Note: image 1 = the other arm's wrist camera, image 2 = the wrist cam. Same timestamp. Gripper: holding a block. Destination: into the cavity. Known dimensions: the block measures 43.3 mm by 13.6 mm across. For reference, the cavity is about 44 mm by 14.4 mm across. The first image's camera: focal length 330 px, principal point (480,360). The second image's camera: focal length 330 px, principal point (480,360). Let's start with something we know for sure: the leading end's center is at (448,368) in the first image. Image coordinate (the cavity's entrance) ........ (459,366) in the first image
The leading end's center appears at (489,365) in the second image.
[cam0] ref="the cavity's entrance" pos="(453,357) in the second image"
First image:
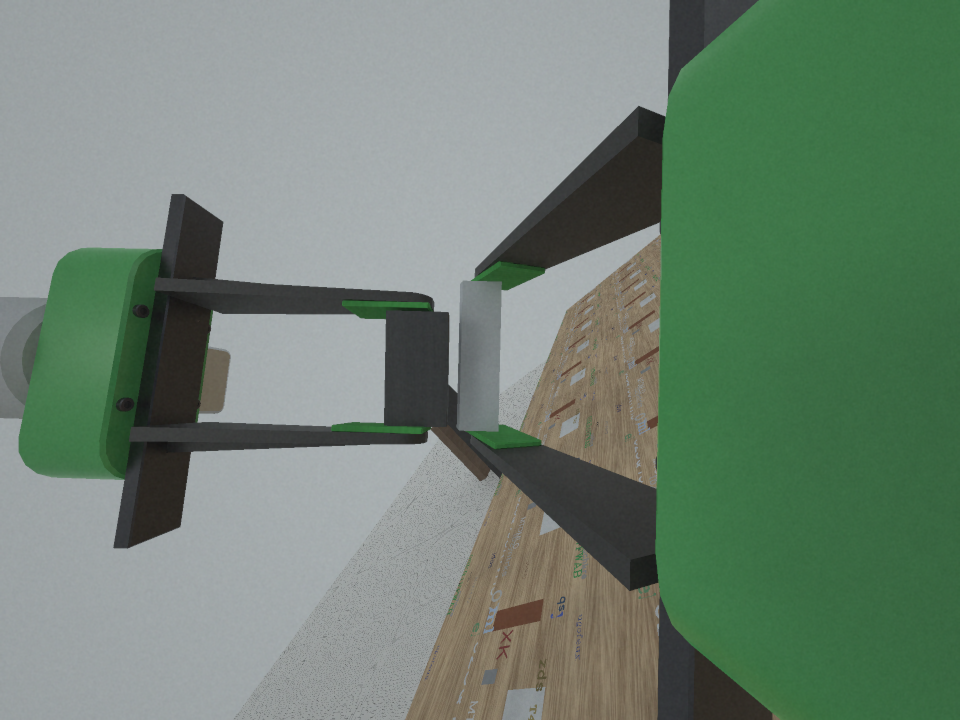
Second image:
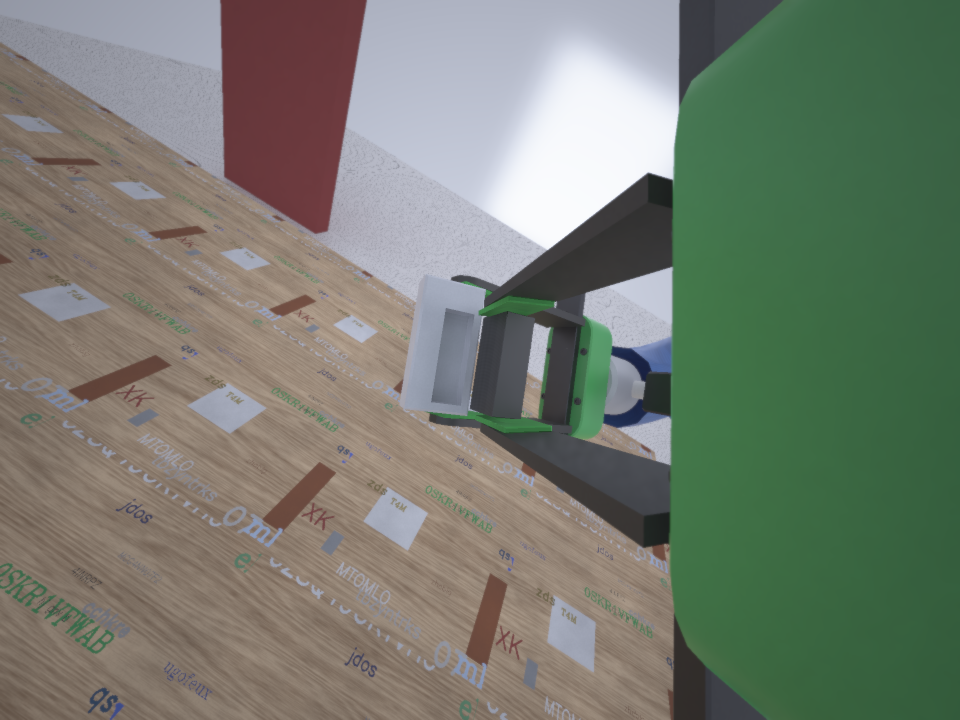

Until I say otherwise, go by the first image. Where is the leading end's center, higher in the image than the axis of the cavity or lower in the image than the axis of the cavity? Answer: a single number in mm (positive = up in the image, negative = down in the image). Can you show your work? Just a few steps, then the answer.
Leading end at (448,368), cavity at (459,366)
Gap along the axis ≈ 3.4 mm
Pushed straight in, it lands at (457,369)
Its miss has a component of 3.0 px down in the image
Scale that way ≈ 2.36 px/mm
Offset = 3.0 / 2.36 = 1.3 mm
So: -1.3
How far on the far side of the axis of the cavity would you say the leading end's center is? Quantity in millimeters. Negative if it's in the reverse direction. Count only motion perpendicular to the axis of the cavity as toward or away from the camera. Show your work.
The first image: leading end at (448,368), cavity at (459,366)
The second image: leading end at (489,365), cavity at (453,357)
Let g be the gap along the axis, d the offset away from the first image's camera, and s the offset downward in the first image
s ≈ 1.3 mm
In the first image it looks 4.4 mm out along the axis: 1.0 g - 0.06 d = 4.4
In the second image it looks 16.6 mm out along the axis: 0.28 g - 0.93 d - 0.23 s = 16.6
Solving: g = 3.4 mm, d = -17.2 mm
So: -17.2
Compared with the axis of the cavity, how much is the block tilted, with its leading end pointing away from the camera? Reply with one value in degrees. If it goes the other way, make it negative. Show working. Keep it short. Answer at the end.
Leading end at (448,368)
20 mm back along its center line: (397,368)
If it were straight, that would be at (398,367)
The difference has a component of 0.8 px toward the camera
At about 0.61 px/mm, that's 0.8 / 0.61 = 1.3 mm
Its back end leans asin(1.3 / 20) = 4° that way, so its leading end points away from the camera
So: 4
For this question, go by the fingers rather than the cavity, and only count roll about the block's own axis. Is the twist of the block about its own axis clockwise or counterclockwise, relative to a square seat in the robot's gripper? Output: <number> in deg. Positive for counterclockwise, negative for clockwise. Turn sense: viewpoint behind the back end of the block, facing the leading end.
-7
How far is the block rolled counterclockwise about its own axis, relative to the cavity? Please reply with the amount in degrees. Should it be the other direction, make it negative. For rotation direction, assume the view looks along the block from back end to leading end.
0
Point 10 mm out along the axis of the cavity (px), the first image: (437,365)
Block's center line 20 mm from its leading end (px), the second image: (510,365)
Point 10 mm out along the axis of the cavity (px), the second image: (459,356)
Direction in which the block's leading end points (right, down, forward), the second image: [-0.41, 0.00, 0.91]
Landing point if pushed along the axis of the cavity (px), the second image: (486,365)
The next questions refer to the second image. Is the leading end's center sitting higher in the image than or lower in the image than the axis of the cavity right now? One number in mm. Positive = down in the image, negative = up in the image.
4.5
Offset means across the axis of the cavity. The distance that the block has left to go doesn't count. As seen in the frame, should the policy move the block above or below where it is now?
Above
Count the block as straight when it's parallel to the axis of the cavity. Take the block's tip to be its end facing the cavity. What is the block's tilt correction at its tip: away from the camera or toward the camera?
The tip needs 3° away from the camera.
